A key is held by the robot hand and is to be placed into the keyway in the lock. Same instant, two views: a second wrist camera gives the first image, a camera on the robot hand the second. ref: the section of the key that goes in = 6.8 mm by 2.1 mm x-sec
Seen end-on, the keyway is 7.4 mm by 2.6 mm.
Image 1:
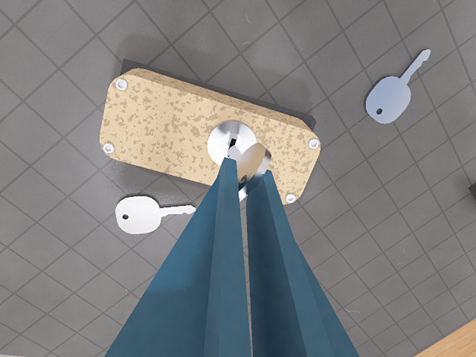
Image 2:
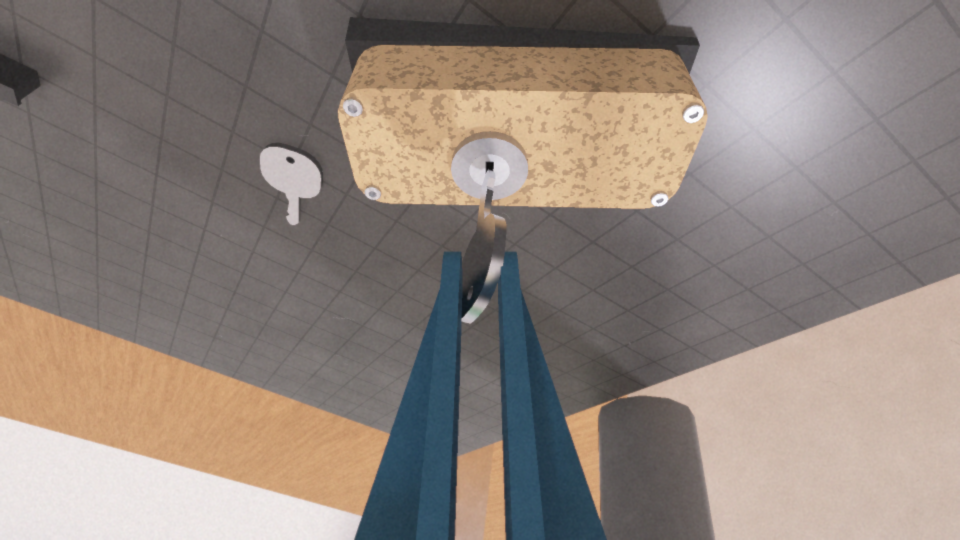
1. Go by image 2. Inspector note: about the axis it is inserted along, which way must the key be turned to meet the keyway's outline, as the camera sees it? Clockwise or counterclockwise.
counterclockwise

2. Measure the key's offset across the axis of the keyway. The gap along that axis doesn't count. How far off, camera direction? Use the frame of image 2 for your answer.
1.4 mm too close to the camera.

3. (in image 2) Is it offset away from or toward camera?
Toward

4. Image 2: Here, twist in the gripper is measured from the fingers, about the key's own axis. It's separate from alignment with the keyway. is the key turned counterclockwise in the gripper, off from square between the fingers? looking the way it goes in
no

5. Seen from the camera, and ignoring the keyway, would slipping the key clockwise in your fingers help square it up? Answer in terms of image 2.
No

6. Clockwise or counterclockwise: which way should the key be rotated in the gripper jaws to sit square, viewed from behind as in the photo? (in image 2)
Counterclockwise

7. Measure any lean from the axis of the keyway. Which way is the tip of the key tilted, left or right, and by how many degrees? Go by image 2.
Right, 3 degrees

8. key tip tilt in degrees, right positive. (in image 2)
3

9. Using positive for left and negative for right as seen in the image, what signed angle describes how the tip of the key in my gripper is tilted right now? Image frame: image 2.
-3°

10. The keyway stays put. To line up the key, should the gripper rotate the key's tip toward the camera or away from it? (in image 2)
Rotate the tip 5° away from the camera.

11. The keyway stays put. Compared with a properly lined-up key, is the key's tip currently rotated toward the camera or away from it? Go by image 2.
The tip is rotated 5° toward the camera.

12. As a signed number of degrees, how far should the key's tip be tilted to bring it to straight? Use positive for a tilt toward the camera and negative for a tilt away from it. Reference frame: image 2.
-5°
